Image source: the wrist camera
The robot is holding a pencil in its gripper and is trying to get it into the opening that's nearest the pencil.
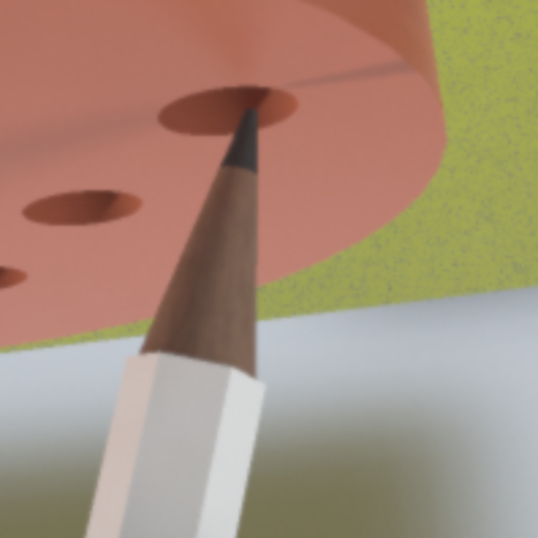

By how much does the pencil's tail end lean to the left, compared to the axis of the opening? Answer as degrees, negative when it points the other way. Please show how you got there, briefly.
Leading end at [251, 111]
20 mm back along its center line: [194, 376]
If it were straight, that would be at [283, 381]
The difference has a component of 87.5 px to the left
At about 14.38 px/mm, that's 87.5 / 14.38 = 6.1 mm
Its tail end leans asin(6.1 / 20) = 18° that way, so its leading end points to the right
So: +18
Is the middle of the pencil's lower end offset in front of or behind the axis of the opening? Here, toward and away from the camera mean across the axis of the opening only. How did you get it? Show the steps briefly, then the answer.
Leading end at [251, 111], opening at [228, 112]
Gap along the axis ≈ 1.5 mm
Pushed straight in, it lands at [249, 92]
Its miss has a component of 17.4 px toward the viewer
Scale that way ≈ 4.58 px/mm
Offset = 17.4 / 4.58 = 3.8 mm
So: In front
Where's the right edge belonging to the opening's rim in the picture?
[298, 103]
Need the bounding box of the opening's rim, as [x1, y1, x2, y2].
[157, 86, 298, 136]
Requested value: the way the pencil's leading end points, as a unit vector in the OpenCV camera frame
[0.20, -0.94, 0.27]
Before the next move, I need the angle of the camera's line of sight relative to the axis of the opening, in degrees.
70
